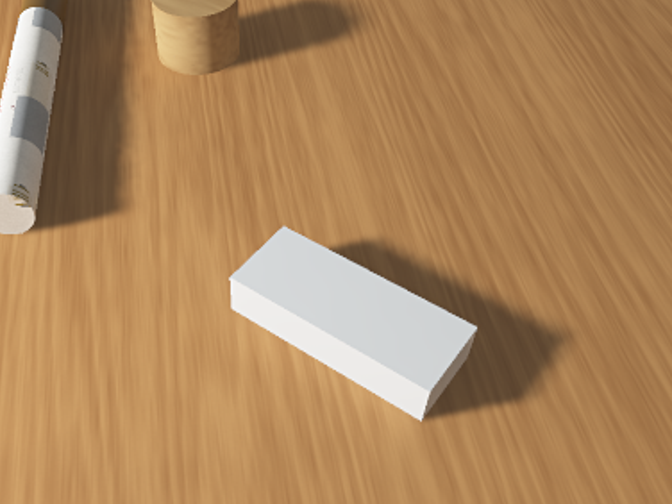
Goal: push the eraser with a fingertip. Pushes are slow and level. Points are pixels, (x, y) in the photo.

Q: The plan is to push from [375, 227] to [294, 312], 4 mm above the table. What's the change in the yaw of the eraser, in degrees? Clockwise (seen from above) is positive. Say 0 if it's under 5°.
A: -38
